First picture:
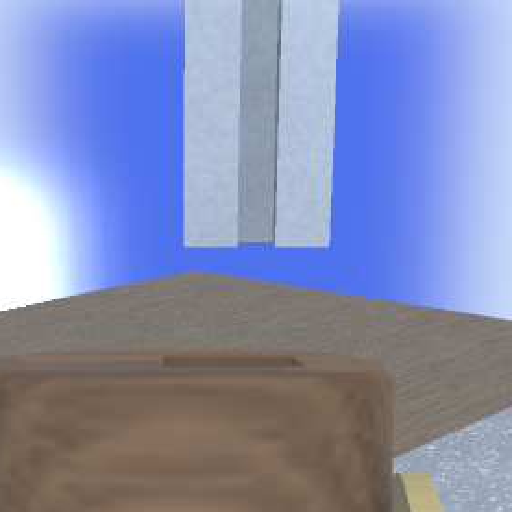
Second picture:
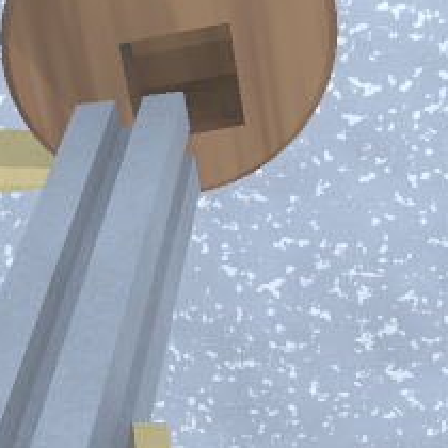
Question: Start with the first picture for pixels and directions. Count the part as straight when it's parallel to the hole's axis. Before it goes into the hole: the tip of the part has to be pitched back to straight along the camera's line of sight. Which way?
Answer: Toward the lens

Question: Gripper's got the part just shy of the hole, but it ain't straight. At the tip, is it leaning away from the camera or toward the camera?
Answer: Away

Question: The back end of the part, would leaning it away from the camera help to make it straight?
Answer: Yes

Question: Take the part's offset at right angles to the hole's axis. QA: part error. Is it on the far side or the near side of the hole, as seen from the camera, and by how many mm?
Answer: Near side, 6.7 mm

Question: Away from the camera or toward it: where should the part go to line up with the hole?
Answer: Away from it

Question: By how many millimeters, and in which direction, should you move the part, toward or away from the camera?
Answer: 6.7 mm away from the camera

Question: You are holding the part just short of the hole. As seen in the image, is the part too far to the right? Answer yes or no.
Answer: Yes

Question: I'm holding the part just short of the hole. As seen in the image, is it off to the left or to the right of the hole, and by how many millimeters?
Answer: To the right, 2.4 mm

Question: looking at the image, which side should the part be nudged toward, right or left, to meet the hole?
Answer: left
